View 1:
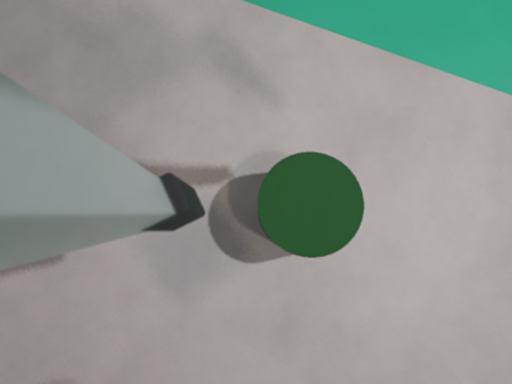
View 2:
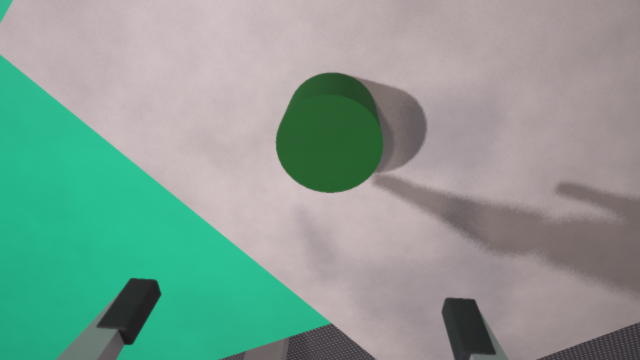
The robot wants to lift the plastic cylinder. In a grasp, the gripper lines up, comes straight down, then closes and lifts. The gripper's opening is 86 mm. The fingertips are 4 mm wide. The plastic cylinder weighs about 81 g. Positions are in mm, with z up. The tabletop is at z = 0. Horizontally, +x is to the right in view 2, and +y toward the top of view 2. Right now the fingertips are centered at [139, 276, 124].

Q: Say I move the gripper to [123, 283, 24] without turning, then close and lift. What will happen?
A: A finger hits the plastic cylinder on the way in.
